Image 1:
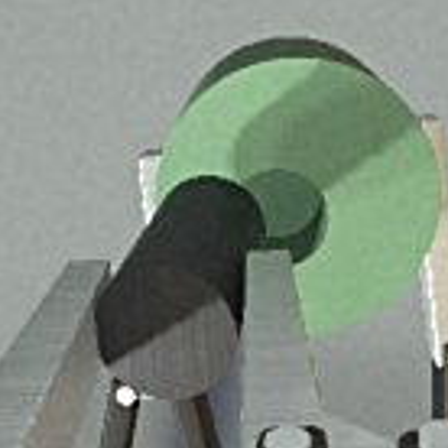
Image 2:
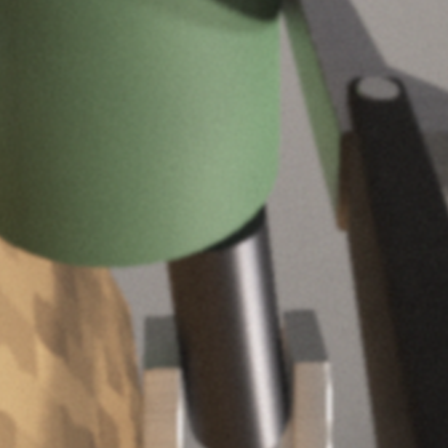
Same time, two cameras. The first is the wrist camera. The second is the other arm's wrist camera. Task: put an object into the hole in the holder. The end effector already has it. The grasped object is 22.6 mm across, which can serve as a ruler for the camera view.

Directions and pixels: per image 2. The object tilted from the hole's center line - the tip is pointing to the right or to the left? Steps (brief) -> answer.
Tip at [213, 212]
30 mm back along its center line: [229, 342]
If it were straight, that would be at [214, 337]
The difference has a component of 15.3 px to the right
At about 4.61 px/mm, that's 15.3 / 4.61 = 3.3 mm
Its rear end leans asin(3.3 / 30) = 6° that way, so its tip points to the left
=> left

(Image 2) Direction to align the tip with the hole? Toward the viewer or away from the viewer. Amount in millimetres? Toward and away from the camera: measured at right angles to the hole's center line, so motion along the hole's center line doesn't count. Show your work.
Image 2: tip at [213, 212], hole at [146, 158]
Image 1: tip at [210, 227], hole at [277, 219]
Let g be the gap along the axis, d the offset away from image 2's camera, and s the offset to the right in image 2
s ≈ 13.6 mm
In image 2 it looks 10.9 mm out along the axis: 0.82 g - 0.57 d + 0.03 s = 10.9
In image 1 it looks 0.8 mm out along the axis: 0.29 g - 0.96 d + 0.02 s = 0.8
Solving: g = 15.7 mm, d = 4.2 mm
=> 4.2 mm toward

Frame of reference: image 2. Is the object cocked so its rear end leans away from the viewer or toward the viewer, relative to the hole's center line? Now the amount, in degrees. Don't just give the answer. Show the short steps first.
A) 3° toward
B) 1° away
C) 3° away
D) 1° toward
Tip at [213, 212]
30 mm back along its center line: [229, 342]
If it were straight, that would be at [214, 337]
The difference has a component of 5.9 px toward the viewer
At about 4.12 px/mm, that's 5.9 / 4.12 = 1.4 mm
Its rear end leans asin(1.4 / 30) = 3° that way, so its tip points away from the viewer
=> A
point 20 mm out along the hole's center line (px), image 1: [279, 248]
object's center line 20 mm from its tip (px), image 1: [193, 267]
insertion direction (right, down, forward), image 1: [0.03, -0.21, 0.98]
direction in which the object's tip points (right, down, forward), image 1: [0.13, -0.27, 0.95]
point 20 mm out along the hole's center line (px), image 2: [148, 247]
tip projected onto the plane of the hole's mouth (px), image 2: [213, 144]
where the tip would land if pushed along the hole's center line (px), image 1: [214, 206]
